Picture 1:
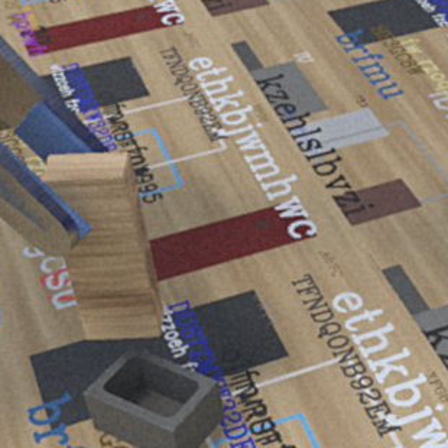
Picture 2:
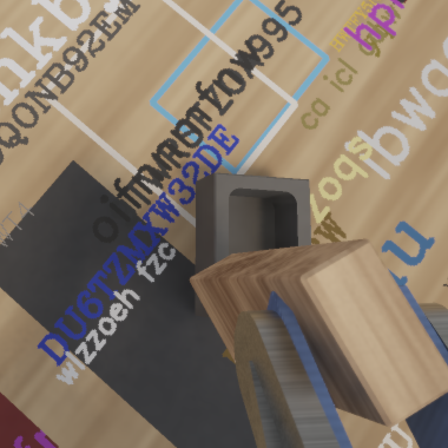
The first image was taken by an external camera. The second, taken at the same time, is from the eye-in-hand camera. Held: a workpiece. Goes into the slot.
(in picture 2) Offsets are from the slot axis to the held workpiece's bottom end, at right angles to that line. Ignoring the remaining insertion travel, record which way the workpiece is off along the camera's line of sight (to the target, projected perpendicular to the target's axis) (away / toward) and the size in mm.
Toward, 11.0 mm
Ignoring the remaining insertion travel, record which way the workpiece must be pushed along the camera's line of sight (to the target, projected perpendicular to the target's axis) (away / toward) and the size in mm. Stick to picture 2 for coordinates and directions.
Away, 11.0 mm
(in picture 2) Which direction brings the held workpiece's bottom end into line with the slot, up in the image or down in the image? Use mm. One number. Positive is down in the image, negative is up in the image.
-14.5
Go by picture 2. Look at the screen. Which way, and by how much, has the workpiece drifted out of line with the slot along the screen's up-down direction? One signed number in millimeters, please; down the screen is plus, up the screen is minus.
+14.5 mm
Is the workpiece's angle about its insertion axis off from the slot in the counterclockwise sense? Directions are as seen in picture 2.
Yes.
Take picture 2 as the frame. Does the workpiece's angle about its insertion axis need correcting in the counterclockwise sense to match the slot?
No.
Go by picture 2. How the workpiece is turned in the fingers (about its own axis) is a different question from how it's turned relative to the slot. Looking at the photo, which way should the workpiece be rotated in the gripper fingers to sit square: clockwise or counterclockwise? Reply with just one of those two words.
clockwise
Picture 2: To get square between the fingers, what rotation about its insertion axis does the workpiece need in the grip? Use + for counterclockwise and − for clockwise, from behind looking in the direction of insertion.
-25°
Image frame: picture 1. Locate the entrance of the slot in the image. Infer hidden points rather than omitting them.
(151, 386)
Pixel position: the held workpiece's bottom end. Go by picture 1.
(126, 326)
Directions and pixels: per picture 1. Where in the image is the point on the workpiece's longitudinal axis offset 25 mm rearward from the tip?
(111, 265)
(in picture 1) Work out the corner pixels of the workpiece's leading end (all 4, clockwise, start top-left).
(94, 315), (162, 312), (158, 336), (89, 339)
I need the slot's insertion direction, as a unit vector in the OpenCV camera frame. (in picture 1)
[0.01, 0.72, 0.70]
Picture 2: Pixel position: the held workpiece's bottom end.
(237, 312)
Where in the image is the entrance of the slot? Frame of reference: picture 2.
(263, 247)
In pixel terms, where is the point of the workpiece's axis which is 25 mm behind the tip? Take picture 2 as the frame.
(280, 318)
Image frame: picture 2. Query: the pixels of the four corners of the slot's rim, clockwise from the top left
(228, 187), (296, 192), (299, 309), (229, 304)
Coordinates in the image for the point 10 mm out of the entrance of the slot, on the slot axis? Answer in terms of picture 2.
(279, 245)
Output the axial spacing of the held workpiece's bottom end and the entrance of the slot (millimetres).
10.6
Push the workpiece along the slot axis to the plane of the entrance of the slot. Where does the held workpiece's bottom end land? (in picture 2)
(222, 310)
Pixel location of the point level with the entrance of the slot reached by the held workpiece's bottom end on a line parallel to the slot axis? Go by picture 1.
(132, 350)
